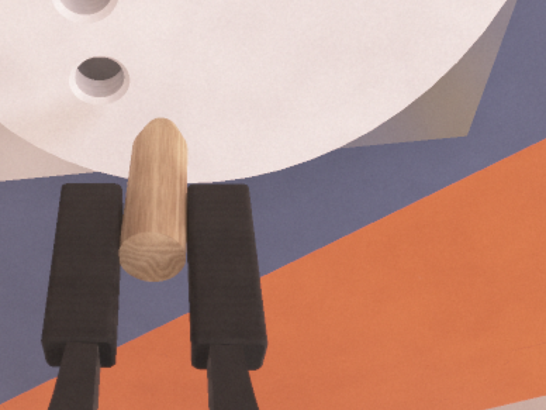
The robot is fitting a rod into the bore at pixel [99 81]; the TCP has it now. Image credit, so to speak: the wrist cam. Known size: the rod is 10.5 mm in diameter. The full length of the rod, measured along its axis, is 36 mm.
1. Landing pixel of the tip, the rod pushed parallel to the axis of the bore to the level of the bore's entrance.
(156, 77)
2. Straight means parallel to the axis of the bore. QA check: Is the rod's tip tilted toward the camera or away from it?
The tip is tilted 9° away from the camera.
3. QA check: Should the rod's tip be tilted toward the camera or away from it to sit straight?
The tip should be tilted 9° toward the camera.
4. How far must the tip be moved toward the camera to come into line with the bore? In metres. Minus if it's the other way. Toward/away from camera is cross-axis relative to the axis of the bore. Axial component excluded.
0.000
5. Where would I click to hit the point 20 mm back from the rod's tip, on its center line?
(156, 193)
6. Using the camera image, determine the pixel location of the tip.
(161, 131)
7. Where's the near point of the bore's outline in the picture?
(97, 60)
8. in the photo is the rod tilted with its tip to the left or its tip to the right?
right
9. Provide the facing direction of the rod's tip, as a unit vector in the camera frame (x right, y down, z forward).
[0.09, -0.64, 0.77]
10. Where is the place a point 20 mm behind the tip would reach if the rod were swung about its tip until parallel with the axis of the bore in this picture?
(168, 207)
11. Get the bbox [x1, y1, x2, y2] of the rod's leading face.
[144, 117, 177, 145]
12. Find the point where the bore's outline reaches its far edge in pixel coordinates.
(101, 100)
